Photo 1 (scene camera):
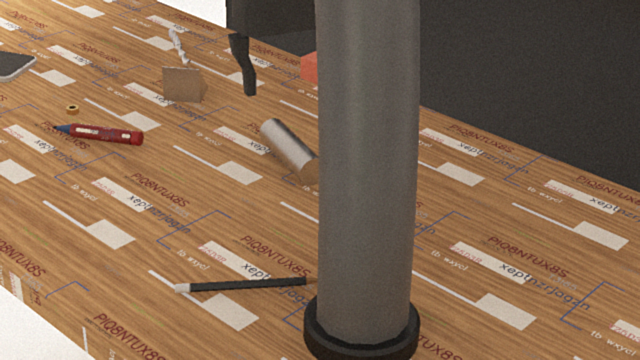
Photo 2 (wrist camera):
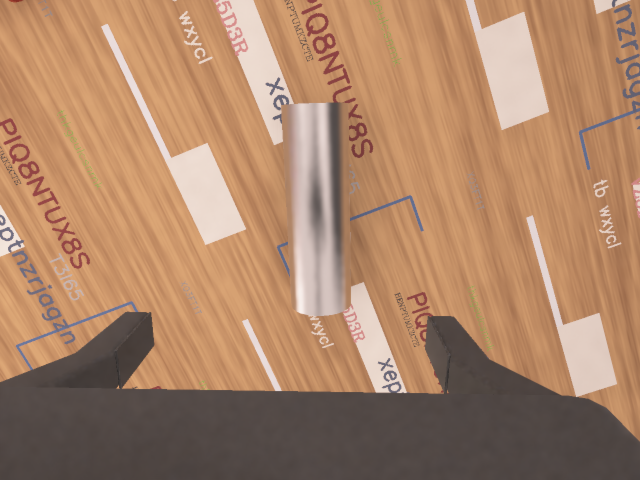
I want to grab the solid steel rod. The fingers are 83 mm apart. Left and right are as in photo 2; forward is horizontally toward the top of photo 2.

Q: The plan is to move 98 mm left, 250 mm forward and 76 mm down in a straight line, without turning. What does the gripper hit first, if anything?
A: The solid steel wedge
